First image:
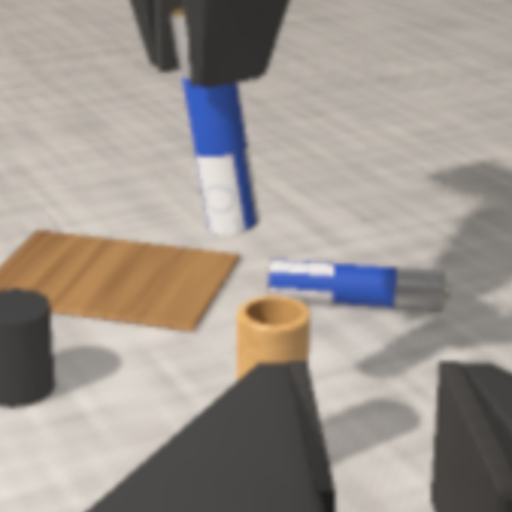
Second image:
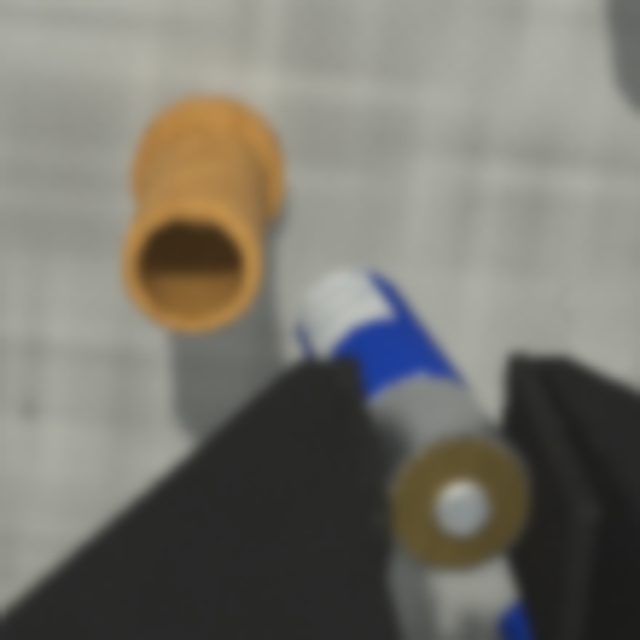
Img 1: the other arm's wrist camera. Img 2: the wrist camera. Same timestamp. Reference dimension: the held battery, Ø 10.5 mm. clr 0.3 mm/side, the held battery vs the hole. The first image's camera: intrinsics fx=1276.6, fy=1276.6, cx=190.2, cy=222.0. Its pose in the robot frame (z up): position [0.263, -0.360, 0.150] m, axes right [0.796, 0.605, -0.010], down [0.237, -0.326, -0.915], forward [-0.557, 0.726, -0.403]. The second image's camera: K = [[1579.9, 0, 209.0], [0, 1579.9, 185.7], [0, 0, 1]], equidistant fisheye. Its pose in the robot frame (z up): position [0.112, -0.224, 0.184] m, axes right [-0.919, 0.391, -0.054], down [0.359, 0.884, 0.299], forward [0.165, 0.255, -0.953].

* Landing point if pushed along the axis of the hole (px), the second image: x=348, y=278
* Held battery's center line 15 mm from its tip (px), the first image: x=222, y=155

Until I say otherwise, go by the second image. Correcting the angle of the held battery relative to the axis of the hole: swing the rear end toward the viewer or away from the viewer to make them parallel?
Away

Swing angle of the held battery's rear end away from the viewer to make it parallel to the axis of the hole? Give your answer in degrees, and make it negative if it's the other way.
6
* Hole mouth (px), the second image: x=190, y=269
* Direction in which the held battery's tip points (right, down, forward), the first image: [0.17, 0.93, 0.34]
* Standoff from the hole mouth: 12 mm
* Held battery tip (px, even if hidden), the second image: x=352, y=323
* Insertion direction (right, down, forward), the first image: [0.01, 0.92, 0.40]
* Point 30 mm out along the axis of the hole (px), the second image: x=167, y=395
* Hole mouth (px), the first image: x=273, y=311
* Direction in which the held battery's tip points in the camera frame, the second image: [-0.08, -0.19, 0.98]
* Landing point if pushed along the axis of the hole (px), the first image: x=234, y=279

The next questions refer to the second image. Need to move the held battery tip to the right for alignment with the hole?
No

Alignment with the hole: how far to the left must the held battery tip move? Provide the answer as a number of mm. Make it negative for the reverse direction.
16
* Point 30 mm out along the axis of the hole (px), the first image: x=276, y=166
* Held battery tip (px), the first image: x=234, y=226

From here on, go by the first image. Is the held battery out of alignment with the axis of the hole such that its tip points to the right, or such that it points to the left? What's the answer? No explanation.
Right

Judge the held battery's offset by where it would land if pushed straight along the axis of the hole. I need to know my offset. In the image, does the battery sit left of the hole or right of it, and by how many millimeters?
Left of it, 8 mm

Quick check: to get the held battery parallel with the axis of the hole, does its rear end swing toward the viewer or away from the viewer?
Toward

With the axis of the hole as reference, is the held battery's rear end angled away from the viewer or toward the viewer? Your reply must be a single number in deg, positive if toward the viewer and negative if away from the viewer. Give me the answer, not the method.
-3
